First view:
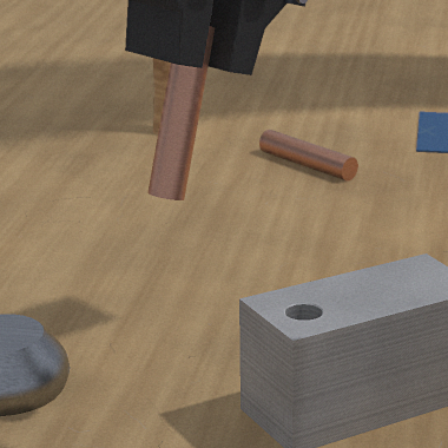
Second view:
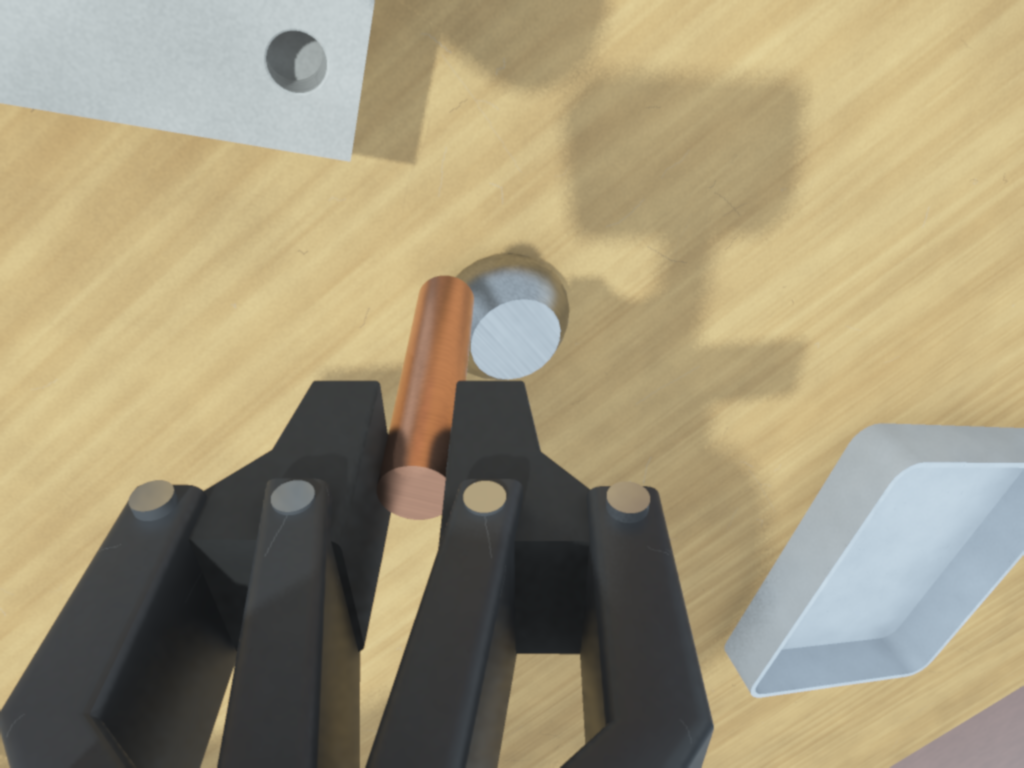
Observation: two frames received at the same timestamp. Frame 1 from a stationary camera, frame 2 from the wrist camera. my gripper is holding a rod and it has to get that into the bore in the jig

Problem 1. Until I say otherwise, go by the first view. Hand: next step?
Swing the rod's back end 11° left and 14° to the near side, pivoting on its tip. Move the rod 37.9 mm right and 12.5 mm to the near side. Then slide it straight in.
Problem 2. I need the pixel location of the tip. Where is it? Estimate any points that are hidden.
[166, 196]
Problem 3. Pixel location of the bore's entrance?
[303, 311]
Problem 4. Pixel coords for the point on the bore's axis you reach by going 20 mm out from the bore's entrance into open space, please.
[304, 246]
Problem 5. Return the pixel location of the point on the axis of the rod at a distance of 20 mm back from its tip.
[178, 125]
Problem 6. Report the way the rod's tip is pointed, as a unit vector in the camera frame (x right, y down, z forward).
[-0.21, 0.96, 0.19]
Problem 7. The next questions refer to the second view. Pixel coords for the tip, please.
[446, 299]
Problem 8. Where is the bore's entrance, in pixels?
[297, 63]
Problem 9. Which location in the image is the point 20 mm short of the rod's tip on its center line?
[435, 365]
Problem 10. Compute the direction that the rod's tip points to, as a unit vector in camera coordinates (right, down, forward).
[0.01, -0.62, 0.79]
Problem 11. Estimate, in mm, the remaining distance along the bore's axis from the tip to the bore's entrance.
30.1 mm
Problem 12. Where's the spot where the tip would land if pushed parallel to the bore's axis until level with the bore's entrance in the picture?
[415, 232]
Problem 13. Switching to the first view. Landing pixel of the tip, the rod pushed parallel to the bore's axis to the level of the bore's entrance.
[169, 293]
